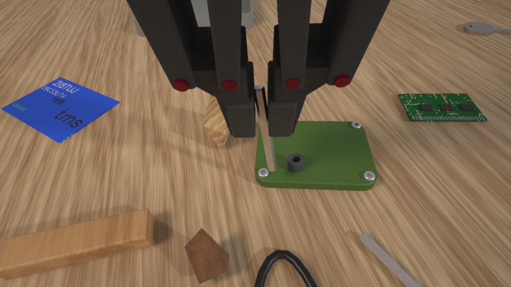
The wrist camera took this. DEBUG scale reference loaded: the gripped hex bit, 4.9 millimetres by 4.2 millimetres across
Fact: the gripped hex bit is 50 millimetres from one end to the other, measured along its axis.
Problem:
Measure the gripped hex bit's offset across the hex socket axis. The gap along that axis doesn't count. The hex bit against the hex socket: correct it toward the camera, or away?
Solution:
away
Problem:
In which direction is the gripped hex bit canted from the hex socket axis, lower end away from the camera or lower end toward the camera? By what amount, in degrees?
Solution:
Toward, 4 deg
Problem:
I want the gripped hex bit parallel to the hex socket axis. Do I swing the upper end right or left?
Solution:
Right
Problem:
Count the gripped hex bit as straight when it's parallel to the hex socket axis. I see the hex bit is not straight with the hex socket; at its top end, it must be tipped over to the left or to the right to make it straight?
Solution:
It must be tipped to the right.
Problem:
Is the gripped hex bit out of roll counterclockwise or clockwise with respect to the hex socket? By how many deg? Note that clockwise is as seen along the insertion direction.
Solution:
Unclear from this view: somewhere between 17 deg clockwise and 20 deg counterclockwise. I'd look again from closer, or from another side.
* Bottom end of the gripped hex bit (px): (272, 169)
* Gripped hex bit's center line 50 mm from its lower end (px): (258, 88)
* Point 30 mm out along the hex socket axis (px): (299, 119)
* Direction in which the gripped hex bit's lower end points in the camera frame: [0.16, 0.73, 0.66]
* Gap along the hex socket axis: 3.1 mm
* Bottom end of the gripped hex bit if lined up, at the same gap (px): (296, 155)
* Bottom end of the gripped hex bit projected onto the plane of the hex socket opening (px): (272, 172)
